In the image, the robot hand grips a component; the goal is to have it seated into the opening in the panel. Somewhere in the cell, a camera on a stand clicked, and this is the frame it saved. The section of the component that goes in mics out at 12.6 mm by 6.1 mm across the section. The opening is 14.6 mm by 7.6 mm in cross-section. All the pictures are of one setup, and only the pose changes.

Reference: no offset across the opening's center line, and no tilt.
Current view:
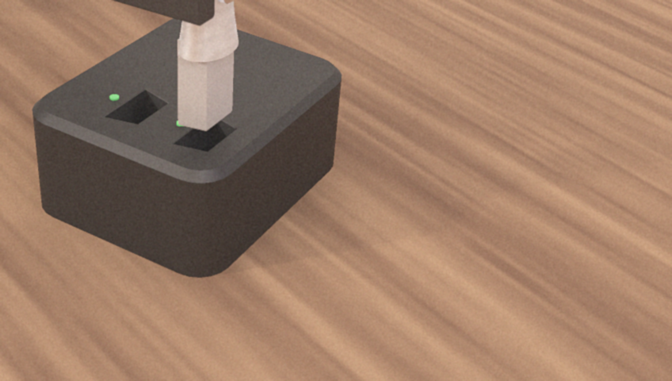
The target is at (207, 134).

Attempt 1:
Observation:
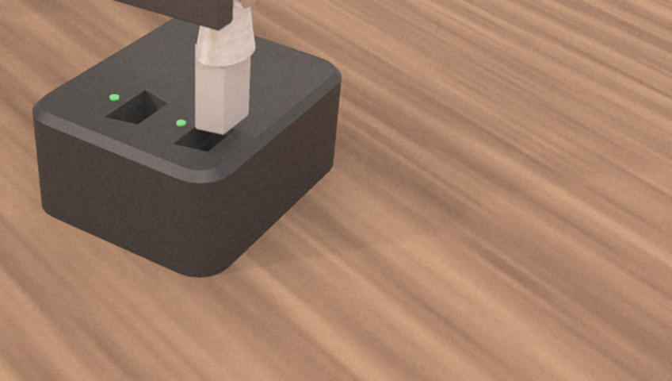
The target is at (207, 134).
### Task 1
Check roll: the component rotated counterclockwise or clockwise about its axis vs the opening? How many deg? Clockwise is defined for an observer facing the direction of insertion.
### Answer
0°
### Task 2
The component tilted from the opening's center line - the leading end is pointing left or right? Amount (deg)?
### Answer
0°
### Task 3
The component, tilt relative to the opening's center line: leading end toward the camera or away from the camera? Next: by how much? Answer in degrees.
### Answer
0°
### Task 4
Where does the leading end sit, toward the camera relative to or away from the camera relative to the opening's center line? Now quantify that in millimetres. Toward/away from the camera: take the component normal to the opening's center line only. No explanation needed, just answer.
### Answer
0.8 mm away
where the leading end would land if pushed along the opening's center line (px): (223, 132)

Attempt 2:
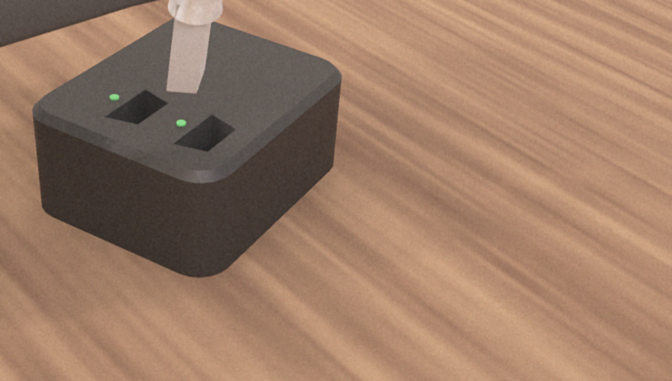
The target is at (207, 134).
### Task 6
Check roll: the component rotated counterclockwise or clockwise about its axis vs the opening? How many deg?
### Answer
25° counterclockwise
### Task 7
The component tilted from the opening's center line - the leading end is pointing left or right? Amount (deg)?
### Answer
6° left
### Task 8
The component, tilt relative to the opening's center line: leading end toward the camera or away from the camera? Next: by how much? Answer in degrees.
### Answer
1° away
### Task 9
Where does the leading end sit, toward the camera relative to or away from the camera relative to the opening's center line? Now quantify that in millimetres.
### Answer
3.4 mm away
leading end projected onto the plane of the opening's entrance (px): (186, 125)

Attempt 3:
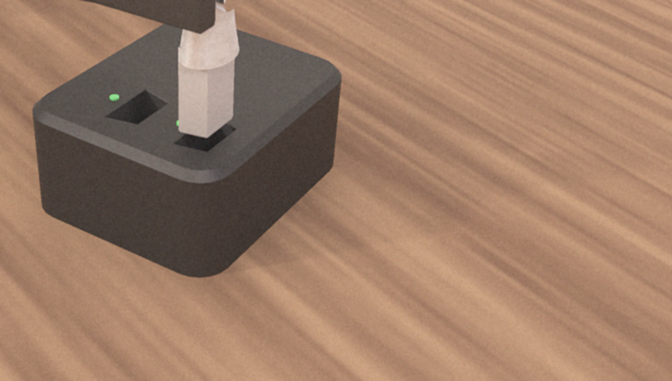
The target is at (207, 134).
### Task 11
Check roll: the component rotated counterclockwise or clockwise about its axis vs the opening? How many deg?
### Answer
0°
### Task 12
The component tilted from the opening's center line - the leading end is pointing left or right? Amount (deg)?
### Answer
0°
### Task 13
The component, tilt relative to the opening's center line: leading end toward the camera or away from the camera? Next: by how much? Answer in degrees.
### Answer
0°
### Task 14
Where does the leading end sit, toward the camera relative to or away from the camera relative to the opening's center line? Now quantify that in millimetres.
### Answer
0.4 mm toward
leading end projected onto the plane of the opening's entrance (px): (207, 135)

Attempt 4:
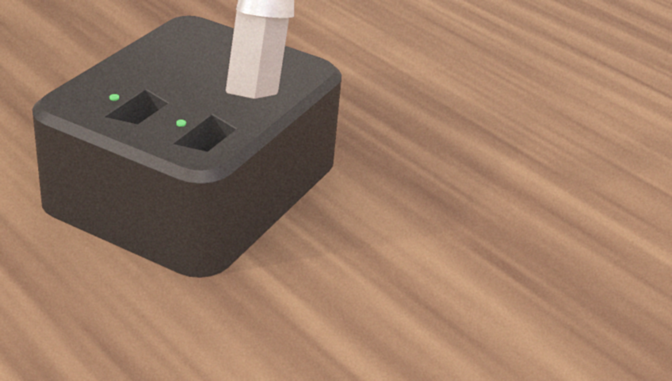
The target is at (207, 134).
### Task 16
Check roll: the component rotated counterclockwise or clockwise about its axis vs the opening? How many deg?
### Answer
0°
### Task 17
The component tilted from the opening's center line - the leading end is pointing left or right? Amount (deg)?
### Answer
6° left
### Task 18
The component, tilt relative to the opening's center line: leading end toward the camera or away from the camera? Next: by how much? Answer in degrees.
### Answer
19° toward
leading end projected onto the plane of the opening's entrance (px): (251, 136)

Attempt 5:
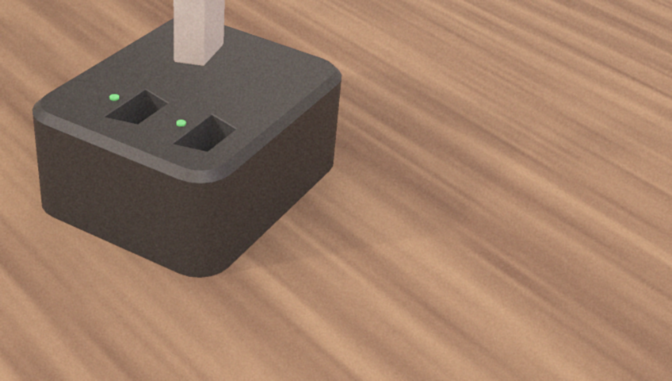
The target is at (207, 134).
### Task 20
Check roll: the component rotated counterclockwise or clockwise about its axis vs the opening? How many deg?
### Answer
9° counterclockwise
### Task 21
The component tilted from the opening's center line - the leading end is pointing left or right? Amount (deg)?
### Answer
0°
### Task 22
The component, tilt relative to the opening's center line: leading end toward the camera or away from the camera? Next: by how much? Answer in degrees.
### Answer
3° away
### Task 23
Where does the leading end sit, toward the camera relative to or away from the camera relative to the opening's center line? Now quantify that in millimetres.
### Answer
6.7 mm away
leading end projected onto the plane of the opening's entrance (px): (200, 117)

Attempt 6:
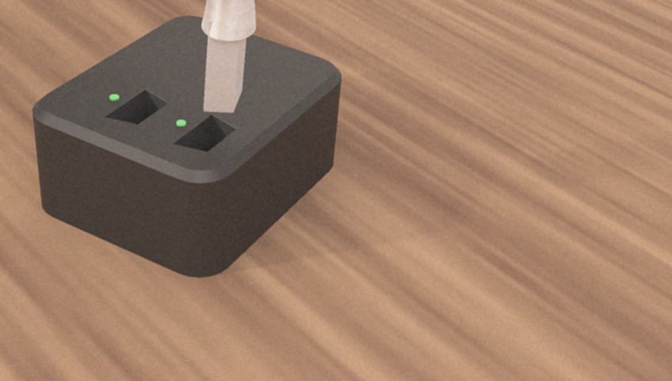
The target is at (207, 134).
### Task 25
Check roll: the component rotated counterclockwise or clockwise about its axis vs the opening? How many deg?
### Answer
23° counterclockwise
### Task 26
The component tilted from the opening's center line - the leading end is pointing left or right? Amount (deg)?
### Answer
3° left
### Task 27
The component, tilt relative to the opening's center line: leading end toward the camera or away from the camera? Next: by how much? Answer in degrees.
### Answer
4° toward
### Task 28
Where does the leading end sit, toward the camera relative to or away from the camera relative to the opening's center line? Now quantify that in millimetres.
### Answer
0.4 mm toward
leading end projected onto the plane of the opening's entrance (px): (222, 135)

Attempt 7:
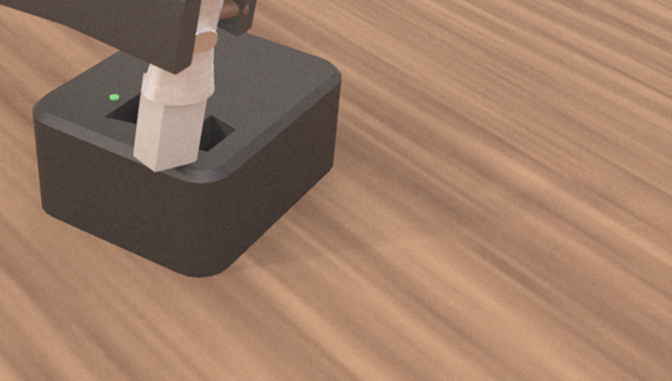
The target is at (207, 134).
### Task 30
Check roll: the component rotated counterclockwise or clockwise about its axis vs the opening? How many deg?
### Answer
23° clockwise
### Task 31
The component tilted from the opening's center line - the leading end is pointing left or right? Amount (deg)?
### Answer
7° left
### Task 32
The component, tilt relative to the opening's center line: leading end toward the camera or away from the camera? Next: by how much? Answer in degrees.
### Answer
3° away
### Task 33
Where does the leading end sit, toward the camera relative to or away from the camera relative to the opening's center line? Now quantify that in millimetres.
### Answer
12.4 mm toward
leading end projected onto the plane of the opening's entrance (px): (168, 166)
